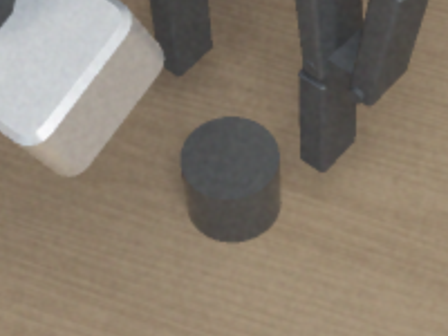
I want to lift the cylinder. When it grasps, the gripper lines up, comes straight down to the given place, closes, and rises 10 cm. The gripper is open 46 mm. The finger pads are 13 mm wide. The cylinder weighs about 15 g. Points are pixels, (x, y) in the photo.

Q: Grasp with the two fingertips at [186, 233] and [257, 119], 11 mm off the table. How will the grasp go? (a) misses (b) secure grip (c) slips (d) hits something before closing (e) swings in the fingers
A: b
